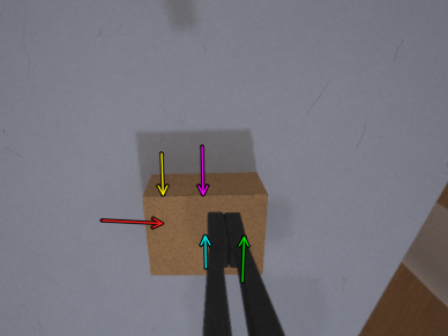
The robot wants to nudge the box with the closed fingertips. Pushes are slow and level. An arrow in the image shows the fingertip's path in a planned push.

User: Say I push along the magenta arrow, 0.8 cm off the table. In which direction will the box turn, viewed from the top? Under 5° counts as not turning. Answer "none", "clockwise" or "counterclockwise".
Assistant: none
